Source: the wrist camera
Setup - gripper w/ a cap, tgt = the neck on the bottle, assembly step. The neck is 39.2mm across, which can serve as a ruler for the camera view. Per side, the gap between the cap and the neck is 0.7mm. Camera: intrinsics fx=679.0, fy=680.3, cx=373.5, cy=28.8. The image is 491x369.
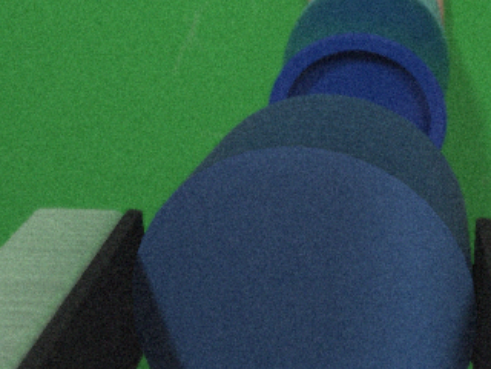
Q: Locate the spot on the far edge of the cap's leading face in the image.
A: (305, 347)

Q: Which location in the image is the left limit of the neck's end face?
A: (271, 104)

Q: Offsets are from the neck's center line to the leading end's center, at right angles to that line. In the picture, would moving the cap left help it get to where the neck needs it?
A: No

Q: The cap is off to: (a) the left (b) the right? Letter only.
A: a

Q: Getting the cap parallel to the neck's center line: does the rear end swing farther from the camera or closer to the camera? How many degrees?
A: 3° farther

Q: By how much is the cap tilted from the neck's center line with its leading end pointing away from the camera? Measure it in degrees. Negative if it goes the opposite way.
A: 3

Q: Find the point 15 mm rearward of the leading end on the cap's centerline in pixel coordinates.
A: (312, 277)

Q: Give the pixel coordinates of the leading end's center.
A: (329, 226)

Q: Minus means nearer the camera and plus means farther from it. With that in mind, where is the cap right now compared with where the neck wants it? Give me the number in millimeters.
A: +2 mm

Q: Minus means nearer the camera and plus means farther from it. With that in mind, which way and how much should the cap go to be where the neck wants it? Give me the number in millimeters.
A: -2 mm

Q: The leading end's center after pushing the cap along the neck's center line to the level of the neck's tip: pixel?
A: (349, 128)
